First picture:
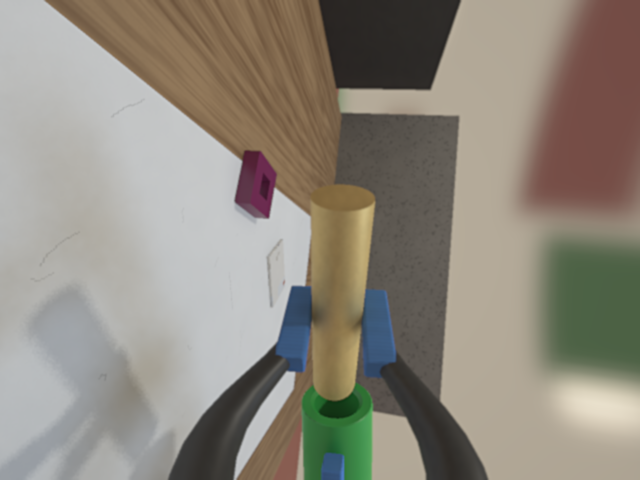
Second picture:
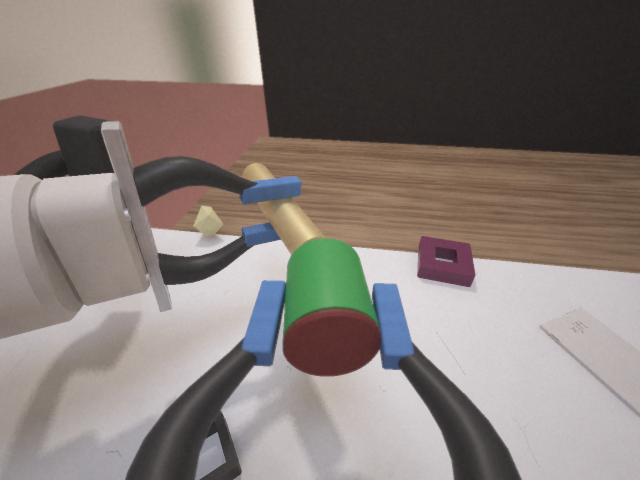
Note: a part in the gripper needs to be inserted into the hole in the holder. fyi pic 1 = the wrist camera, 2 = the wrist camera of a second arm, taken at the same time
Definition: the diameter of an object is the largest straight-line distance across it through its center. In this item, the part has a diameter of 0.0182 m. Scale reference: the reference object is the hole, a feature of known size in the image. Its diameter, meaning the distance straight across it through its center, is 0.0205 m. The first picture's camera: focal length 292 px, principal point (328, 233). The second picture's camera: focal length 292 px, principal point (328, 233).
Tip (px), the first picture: (333, 379)
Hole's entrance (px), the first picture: (336, 399)
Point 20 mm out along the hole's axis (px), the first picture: (336, 357)
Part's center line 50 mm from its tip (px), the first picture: (338, 293)
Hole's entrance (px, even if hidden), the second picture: (324, 268)
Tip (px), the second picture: (313, 252)
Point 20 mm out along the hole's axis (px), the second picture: (321, 242)
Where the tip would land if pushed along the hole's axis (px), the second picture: (314, 269)
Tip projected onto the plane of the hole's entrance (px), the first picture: (334, 406)
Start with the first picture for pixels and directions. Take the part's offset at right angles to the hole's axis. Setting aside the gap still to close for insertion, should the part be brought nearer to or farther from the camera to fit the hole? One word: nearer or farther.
farther
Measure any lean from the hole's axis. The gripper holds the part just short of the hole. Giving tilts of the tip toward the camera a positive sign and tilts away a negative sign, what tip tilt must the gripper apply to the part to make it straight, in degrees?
+25°
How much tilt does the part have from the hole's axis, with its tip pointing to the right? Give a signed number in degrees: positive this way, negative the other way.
-2
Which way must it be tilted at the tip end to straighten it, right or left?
right
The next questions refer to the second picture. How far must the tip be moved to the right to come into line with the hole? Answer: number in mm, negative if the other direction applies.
4
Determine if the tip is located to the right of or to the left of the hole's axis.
Left
